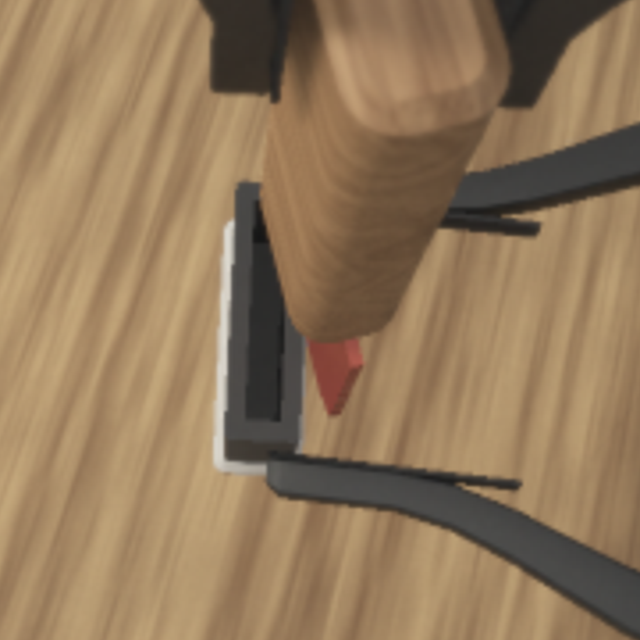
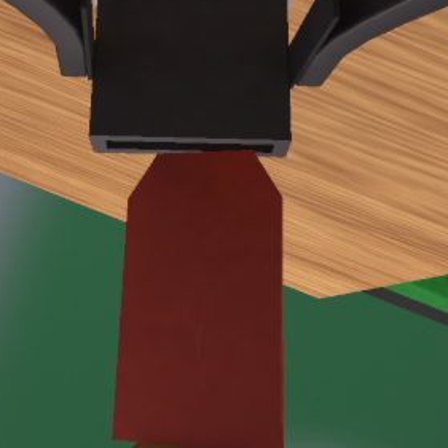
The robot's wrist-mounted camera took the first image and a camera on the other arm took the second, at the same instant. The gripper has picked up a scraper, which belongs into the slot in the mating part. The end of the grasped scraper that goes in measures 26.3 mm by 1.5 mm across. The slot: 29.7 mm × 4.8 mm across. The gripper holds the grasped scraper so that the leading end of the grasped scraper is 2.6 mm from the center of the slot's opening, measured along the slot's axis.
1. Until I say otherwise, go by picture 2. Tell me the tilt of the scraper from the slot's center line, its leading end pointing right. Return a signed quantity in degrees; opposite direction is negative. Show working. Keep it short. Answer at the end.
Leading end at [204, 152]
30 mm back along its center line: [198, 334]
If it were straight, that would be at [202, 334]
The difference has a component of 4.1 px left
At about 6.37 px/mm, that's 4.1 / 6.37 = 0.6 mm
Its tail end leans asin(0.6 / 30) = 1° that way, so its leading end points right
Answer: 1

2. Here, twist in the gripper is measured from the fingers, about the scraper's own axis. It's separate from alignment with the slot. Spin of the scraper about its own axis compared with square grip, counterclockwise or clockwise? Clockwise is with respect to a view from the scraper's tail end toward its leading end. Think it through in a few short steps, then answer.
Across its leading end, its midline runs from [158, 154] to [253, 150]
Square in the fingers, that would run from [155, 150] to [254, 154]
So it's rolled about 16° counterclockwise
Answer: counterclockwise

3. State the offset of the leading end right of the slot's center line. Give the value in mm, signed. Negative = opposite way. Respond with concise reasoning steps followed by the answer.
Leading end at [204, 152], slot at [188, 146]
Gap along the axis ≈ 2.6 mm
Pushed straight in, it lands at [204, 138]
Its miss has a component of 15.9 px right
Scale that way ≈ 5.75 px/mm
Offset = 15.9 / 5.75 = 2.8 mm
Answer: 2.8

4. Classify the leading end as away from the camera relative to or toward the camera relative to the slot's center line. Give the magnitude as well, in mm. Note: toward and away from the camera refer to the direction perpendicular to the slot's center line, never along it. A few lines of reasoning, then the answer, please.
Leading end at [204, 152], slot at [188, 146]
Gap along the axis ≈ 2.6 mm
Pushed straight in, it lands at [204, 138]
Its miss has a component of 9.0 px toward the camera
Scale that way ≈ 1.74 px/mm
Offset = 9.0 / 1.74 = 5.2 mm
Answer: toward, 5.2 mm

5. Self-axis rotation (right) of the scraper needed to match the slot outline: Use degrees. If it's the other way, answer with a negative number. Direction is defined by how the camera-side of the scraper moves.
16
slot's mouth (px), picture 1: [267, 309]
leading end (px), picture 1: [305, 328]
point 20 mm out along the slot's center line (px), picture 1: [271, 281]
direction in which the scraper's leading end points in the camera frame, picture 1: [-0.01, 0.33, 0.95]
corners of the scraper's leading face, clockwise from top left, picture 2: [157, 153], [252, 149], [253, 151], [158, 154]
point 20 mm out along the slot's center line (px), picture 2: [186, 259]
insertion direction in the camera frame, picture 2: [0.05, -0.93, 0.37]
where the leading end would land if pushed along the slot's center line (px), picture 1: [305, 331]

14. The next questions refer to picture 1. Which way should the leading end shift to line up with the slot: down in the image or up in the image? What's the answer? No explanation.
up
